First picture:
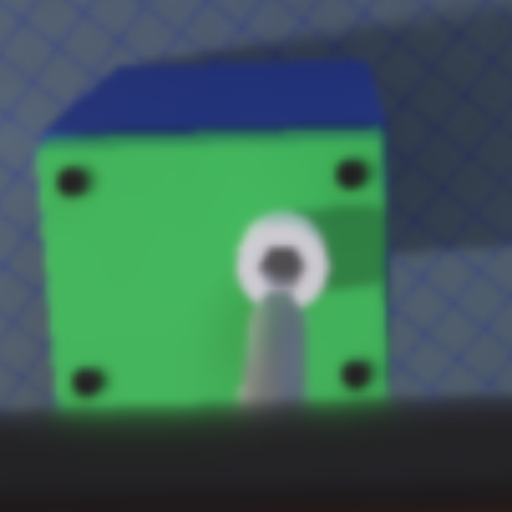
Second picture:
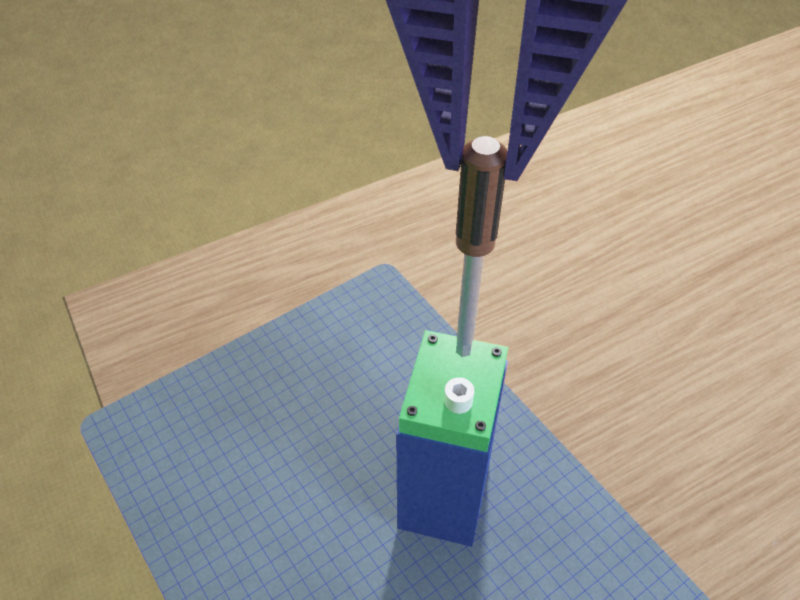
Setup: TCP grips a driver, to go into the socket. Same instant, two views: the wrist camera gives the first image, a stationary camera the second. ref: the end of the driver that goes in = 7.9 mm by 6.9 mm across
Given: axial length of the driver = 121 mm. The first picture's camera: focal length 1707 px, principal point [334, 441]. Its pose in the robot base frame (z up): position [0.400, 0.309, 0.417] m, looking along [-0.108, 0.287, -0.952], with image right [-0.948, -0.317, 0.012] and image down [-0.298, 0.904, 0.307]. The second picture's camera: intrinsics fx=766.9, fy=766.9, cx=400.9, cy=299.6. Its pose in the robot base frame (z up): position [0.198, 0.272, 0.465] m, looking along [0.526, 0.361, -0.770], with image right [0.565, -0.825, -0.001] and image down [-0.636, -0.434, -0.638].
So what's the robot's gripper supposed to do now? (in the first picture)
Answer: It's lined up and straight, so guide it straight in.
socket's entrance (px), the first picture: [282, 267]
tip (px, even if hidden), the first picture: [278, 314]
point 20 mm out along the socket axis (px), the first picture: [280, 294]
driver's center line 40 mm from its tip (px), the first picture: [274, 389]
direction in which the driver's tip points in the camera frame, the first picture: [-0.02, -0.30, 0.95]
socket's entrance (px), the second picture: [459, 389]
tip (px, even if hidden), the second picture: [463, 351]
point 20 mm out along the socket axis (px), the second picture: [462, 366]
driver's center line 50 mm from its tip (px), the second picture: [471, 281]
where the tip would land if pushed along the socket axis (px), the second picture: [459, 389]
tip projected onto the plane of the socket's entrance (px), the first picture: [282, 267]
